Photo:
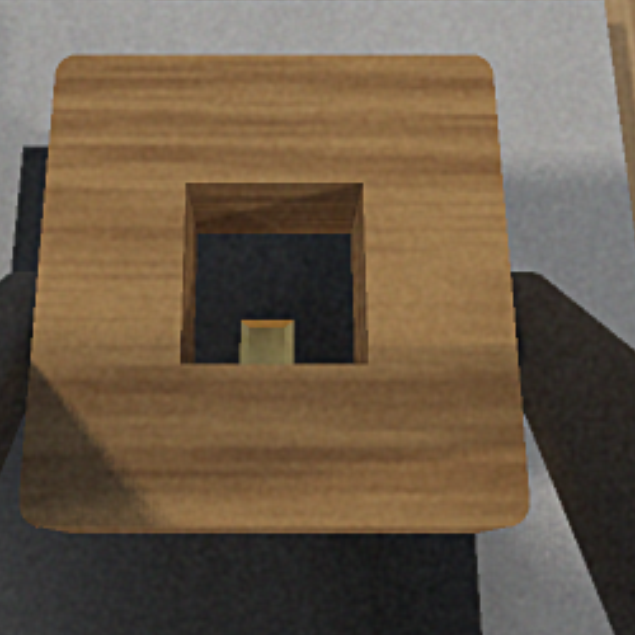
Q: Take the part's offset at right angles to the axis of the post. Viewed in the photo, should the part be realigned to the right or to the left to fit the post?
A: Left
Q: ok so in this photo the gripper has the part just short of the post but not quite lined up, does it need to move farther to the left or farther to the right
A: farther to the left
